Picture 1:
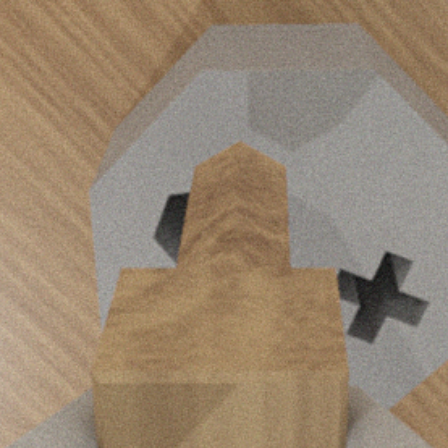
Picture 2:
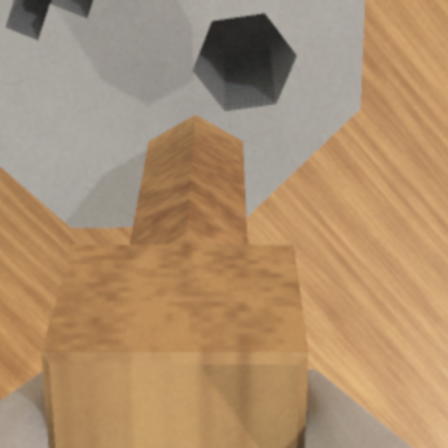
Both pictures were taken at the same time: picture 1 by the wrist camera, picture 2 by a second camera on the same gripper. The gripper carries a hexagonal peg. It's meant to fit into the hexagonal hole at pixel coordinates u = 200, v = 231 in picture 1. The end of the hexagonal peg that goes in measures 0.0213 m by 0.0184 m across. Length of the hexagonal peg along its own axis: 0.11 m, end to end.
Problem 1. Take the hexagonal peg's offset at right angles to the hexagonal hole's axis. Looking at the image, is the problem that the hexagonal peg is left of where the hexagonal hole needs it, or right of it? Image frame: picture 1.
It's right of it.
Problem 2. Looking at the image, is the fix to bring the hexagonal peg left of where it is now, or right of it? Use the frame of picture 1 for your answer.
The fix is to bring it left.
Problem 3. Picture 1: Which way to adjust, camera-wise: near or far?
Far.
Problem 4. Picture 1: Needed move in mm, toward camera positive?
-17 mm
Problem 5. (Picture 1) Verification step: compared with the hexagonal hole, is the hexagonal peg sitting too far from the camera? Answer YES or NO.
NO
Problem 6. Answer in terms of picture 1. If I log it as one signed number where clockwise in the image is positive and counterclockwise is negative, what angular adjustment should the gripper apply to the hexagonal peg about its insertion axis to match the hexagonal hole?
22°
